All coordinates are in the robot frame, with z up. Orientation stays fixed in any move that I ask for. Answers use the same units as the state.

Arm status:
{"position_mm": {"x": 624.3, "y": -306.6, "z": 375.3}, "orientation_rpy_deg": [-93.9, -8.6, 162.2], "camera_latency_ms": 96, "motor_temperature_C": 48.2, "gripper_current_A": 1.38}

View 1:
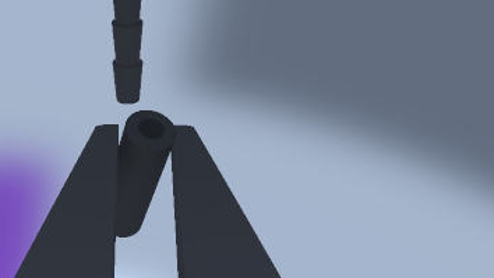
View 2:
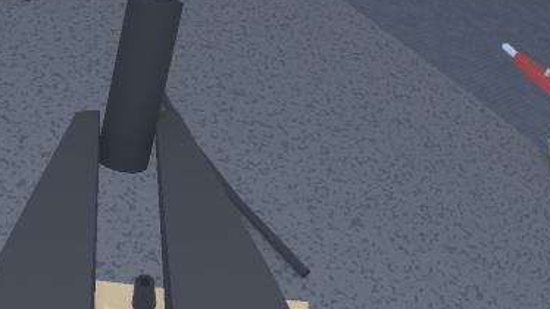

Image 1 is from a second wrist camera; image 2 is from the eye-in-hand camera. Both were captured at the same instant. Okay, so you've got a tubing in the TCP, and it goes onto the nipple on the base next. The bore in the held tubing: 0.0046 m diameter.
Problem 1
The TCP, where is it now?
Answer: {"x": 624.3, "y": -306.6, "z": 375.3}
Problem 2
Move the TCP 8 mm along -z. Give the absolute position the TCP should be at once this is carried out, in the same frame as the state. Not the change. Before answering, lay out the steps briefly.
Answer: Now at {"x": 624.3, "y": -306.6, "z": 375.3}
Move by {"x": 0.0, "y": 0.0, "z": -8.0}
x: 624.3 + 0.0 = 624.3
y: -306.6 + 0.0 = -306.6
z: 375.3 - 8.0 = 367.3
Final answer: {"x": 624.3, "y": -306.6, "z": 367.3}
